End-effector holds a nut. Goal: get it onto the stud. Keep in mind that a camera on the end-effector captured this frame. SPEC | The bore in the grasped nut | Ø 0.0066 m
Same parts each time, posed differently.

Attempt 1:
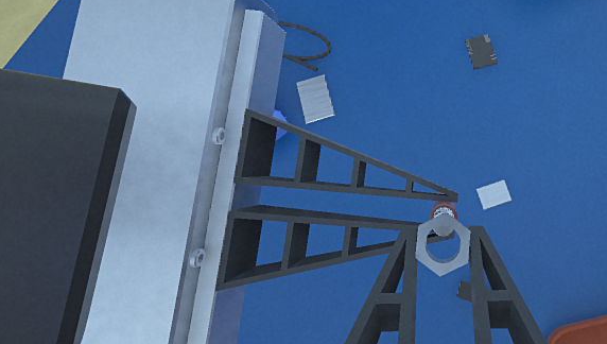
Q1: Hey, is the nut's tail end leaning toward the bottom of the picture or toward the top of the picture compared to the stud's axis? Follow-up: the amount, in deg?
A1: Up, 4.1°

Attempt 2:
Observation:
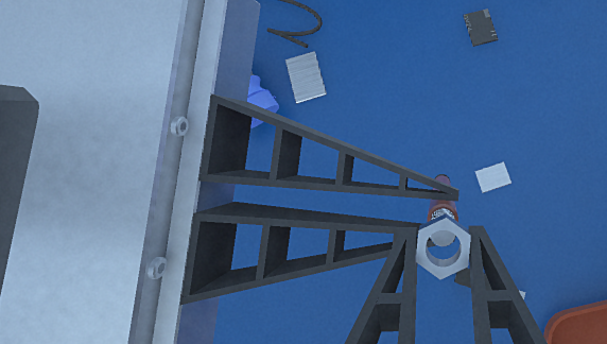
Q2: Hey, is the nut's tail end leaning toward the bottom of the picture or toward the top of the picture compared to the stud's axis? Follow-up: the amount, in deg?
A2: 0.0°

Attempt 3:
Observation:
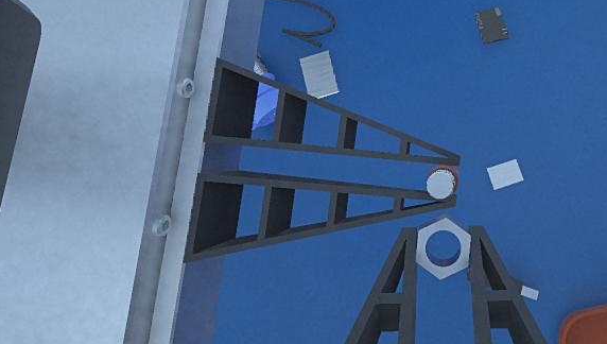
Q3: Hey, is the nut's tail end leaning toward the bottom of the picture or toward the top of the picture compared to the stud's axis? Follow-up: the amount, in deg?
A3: Down, 1.7°
